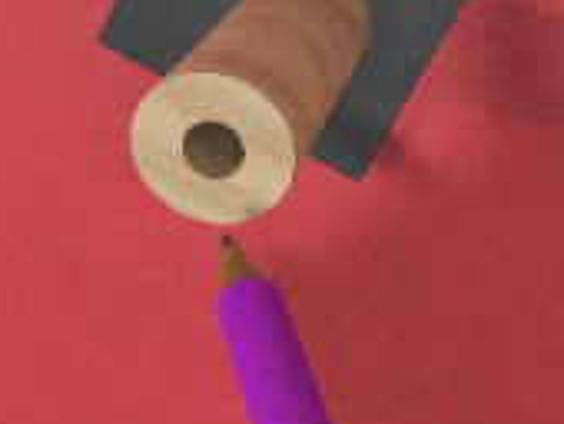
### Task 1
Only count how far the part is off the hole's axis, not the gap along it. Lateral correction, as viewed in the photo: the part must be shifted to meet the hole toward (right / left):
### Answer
Left
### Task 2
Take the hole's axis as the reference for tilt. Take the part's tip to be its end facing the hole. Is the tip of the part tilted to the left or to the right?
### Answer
The tip is tilted to the left.
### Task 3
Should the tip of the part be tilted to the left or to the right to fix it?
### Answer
The tip should be tilted to the right.
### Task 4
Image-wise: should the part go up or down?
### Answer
Up
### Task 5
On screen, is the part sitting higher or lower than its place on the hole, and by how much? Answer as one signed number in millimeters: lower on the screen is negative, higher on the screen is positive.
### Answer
-7 mm
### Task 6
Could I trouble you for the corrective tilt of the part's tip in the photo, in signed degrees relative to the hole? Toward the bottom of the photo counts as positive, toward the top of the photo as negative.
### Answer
+12°
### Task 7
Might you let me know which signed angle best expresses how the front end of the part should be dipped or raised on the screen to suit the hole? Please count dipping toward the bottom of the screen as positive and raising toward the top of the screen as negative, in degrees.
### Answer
+12°
